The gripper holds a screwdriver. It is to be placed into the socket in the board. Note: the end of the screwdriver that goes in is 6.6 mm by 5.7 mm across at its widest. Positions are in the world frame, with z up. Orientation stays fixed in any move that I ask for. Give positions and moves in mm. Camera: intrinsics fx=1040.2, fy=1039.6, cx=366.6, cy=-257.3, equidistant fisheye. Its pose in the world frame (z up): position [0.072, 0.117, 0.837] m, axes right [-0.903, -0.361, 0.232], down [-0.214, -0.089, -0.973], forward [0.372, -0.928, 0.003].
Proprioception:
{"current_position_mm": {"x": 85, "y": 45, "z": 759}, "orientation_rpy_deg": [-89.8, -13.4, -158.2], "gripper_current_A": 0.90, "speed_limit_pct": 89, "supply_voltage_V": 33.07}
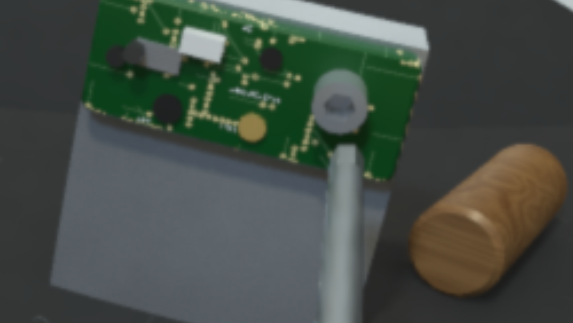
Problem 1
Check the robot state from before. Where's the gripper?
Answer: {"x": 85, "y": 45, "z": 759}
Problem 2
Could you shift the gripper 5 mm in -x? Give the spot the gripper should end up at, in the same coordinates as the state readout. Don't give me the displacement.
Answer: {"x": 80, "y": 45, "z": 759}
